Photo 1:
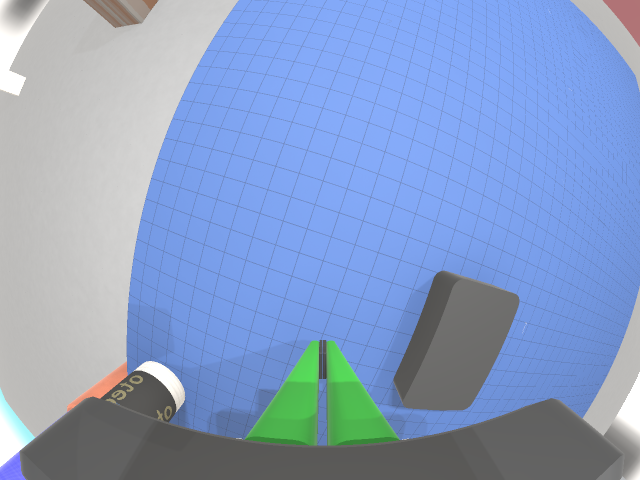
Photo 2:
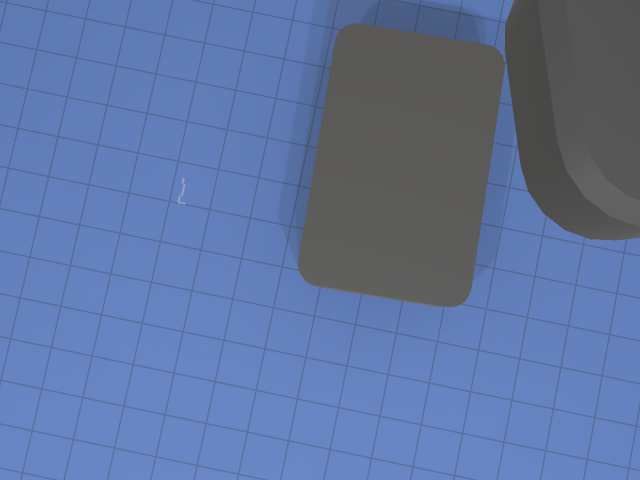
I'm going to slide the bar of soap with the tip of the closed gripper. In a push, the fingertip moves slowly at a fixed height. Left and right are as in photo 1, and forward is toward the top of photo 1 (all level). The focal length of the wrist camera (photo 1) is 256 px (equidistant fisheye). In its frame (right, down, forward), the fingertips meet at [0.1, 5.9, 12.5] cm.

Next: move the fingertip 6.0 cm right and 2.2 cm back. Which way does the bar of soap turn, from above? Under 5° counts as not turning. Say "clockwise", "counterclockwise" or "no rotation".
counterclockwise
